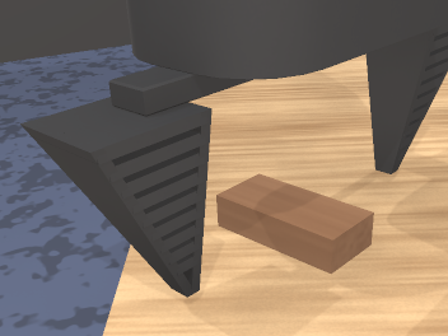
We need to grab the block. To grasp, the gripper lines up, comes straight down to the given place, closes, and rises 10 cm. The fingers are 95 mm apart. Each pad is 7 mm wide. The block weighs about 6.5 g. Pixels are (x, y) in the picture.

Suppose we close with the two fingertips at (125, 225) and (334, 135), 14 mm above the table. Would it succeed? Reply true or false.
false
